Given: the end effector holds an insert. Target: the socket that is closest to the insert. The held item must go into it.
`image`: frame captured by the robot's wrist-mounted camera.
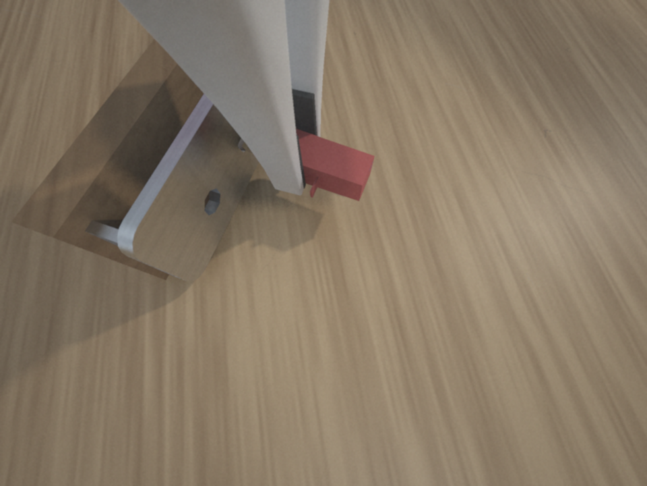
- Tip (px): (249, 139)
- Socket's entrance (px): (246, 138)
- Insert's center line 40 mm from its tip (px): (356, 176)
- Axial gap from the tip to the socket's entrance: 1.3 mm
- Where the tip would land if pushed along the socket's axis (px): (246, 138)
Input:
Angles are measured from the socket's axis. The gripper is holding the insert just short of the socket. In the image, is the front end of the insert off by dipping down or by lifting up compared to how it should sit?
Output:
up
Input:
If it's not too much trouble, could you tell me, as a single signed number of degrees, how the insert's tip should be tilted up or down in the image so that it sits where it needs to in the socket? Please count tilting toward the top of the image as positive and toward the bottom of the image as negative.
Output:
-3°
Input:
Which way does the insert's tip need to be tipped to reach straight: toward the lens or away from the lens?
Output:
Toward the lens, by 2°.
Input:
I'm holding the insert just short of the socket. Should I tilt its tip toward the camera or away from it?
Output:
Toward the camera.
